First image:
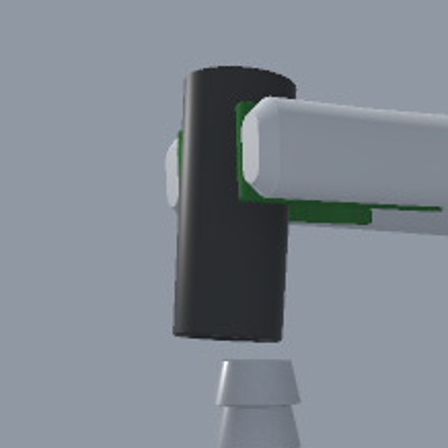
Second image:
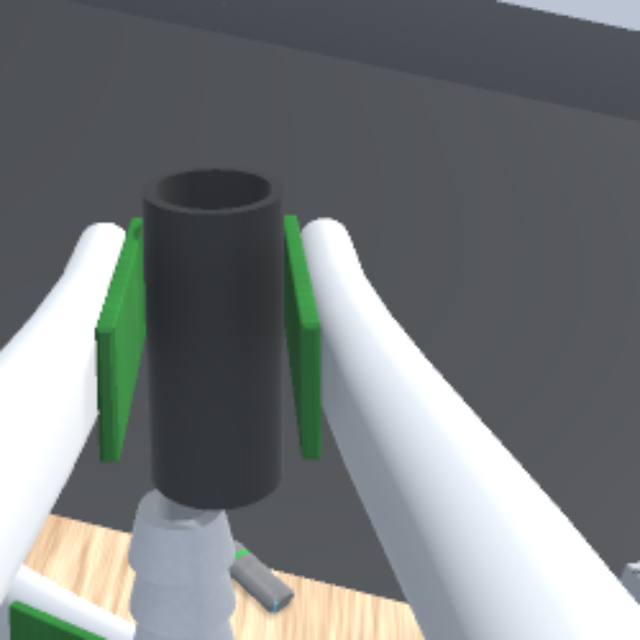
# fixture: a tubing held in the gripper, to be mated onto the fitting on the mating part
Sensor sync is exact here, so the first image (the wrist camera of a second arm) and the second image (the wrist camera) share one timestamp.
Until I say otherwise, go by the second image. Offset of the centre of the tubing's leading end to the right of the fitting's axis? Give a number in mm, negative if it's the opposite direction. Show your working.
Leading end at [216, 470], fitting at [180, 506]
Gap along the axis ≈ 3.2 mm
Pushed straight on, it lands at [217, 495]
Its miss has a component of 36.9 px to the right
Scale that way ≈ 8.24 px/mm
Offset = 36.9 / 8.24 = 4.5 mm
Answer: 4.5

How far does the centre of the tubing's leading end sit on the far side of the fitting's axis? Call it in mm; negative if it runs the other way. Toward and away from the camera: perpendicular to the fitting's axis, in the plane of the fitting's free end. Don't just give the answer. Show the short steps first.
The second image: leading end at [216, 470], fitting at [180, 506]
The first image: leading end at [227, 338], fitting at [256, 360]
Let g be the gap along the axis, d the offset away from the second image's camera, and s the offset to the right in the second image
s ≈ 4.5 mm
In the second image it looks 3.9 mm out along the axis: 0.86 g + 0.51 d - 0.01 s = 3.9
In the first image it looks -4.3 mm across the axis (right is positive): -0.84 d - 0.54 s = -4.3
Solving: g = 3.3 mm, d = 2.2 mm
Answer: 2.2

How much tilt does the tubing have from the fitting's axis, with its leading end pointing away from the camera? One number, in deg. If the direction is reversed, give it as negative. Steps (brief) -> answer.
If it were straight, the tubing would be seen about 61° from end-on
It's seen about 57° from end-on
Its rear end leans 61 - 57 = 4° nearer to the camera, so its leading end points further from the camera
Answer: 4
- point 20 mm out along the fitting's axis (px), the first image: [255, 220]
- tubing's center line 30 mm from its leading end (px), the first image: [238, 131]
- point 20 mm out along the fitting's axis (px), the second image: [177, 348]
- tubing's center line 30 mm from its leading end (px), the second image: [213, 240]
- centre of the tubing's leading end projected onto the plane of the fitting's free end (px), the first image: [227, 360]

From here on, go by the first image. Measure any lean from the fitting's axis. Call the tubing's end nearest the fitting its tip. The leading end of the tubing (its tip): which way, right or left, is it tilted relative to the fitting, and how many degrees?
Left, 4°
